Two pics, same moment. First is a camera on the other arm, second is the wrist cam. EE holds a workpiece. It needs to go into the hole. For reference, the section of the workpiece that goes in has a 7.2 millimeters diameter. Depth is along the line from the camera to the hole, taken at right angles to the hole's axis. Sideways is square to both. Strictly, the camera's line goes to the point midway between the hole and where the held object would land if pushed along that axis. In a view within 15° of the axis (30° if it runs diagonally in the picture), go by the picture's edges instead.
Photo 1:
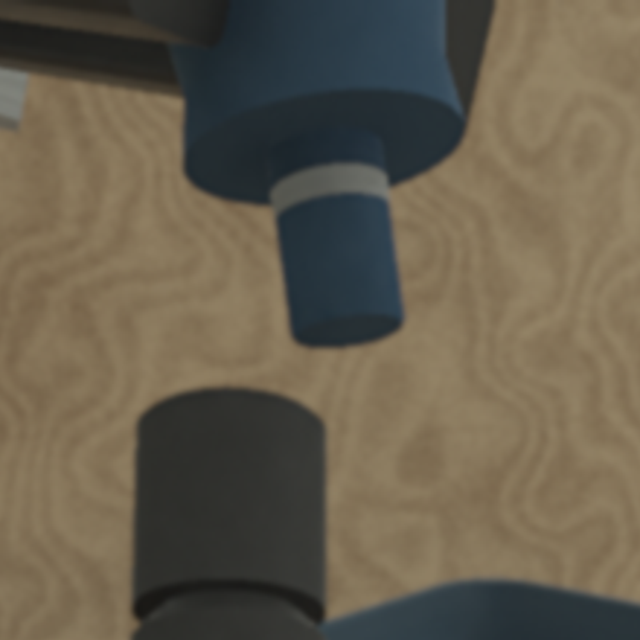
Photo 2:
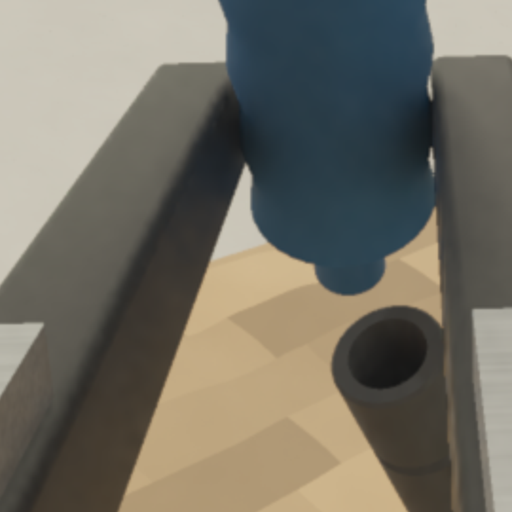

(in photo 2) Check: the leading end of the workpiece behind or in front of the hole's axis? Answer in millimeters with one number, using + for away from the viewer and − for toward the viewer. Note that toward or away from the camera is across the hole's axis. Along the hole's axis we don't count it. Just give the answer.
+7.8
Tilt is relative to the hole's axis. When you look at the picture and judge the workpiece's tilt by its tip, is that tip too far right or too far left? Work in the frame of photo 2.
The tip is too far left.
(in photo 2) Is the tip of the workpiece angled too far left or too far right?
Too far left
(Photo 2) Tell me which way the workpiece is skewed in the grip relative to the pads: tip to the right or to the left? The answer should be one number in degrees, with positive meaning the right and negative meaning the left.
0
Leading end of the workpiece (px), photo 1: (348,332)
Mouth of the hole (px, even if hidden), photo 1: (231,426)
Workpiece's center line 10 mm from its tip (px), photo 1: (326,172)
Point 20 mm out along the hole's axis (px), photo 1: (235,139)
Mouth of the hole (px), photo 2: (387,353)
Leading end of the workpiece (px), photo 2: (350,268)
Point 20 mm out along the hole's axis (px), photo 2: (326,230)
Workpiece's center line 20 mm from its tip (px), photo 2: (337,129)
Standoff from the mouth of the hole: 5.0 mm
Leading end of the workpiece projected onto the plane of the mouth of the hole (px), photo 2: (364,297)
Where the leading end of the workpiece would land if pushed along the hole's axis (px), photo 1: (348,407)
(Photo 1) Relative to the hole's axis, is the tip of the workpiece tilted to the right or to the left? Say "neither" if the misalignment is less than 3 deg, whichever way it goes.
Right
